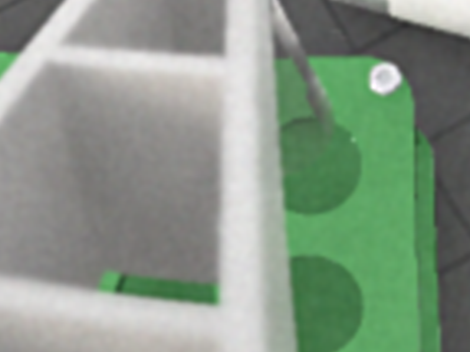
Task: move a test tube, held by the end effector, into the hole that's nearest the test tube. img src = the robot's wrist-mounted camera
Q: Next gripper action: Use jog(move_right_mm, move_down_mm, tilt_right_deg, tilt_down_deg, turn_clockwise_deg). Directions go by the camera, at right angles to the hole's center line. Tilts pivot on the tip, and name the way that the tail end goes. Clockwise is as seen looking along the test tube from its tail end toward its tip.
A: jog(0.0, 0.4, 0, 0, 0)
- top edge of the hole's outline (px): [313, 115]
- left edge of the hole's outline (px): [259, 162]
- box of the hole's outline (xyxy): [259, 116, 361, 214]
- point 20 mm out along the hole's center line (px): [290, 140]
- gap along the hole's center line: 31 mm
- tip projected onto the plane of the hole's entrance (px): [310, 163]
